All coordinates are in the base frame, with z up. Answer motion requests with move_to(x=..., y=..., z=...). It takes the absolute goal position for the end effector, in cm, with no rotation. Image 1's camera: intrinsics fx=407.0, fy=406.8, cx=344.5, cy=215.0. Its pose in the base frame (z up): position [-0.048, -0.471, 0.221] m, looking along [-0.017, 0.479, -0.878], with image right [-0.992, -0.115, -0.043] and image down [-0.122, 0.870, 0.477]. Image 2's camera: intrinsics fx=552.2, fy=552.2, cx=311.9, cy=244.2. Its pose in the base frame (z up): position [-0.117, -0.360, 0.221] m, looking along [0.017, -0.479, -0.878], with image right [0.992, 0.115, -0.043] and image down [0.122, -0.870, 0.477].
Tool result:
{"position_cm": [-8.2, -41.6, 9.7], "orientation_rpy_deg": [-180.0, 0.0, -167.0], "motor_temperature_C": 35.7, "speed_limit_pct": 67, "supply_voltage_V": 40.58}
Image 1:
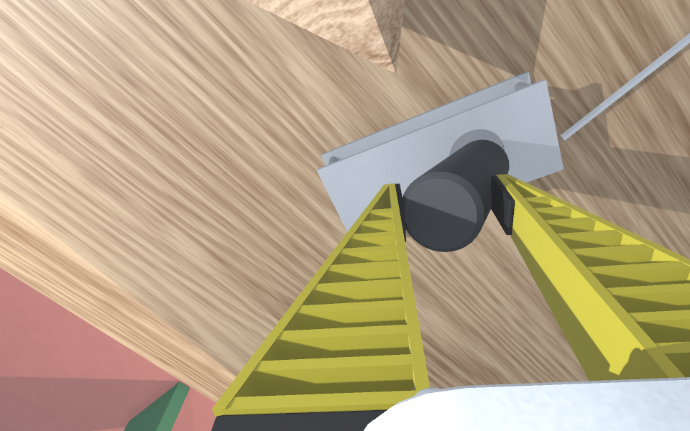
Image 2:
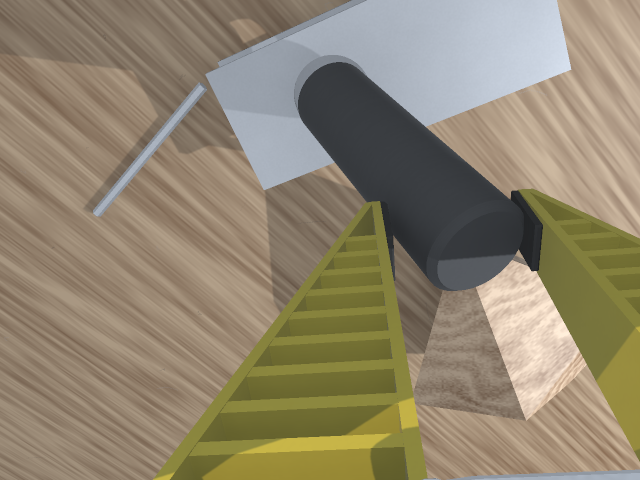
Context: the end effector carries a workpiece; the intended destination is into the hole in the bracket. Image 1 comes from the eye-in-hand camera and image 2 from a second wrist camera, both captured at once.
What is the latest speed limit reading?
67%
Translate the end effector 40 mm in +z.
move_to(x=-8.2, y=-41.6, z=13.7)
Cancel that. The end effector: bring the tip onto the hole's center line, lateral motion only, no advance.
move_to(x=-8.2, y=-41.7, z=9.7)
